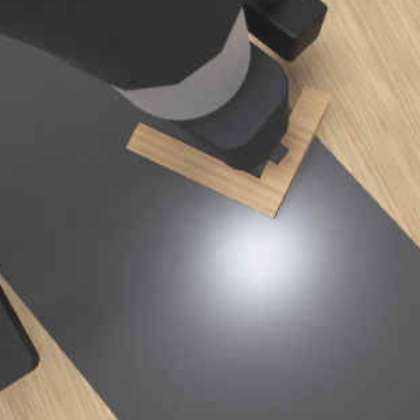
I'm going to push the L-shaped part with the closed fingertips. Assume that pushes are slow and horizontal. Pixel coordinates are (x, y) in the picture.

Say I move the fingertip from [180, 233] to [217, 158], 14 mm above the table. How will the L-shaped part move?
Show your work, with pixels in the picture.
In the picture, it goes mostly up.
The center of mass is at [243, 159].
The push's line passes left of the center of mass.
Pushing up, left of the center of mass, turns it clockwise.
Answer: It slides, and turns clockwise by about 15° (seen from above).
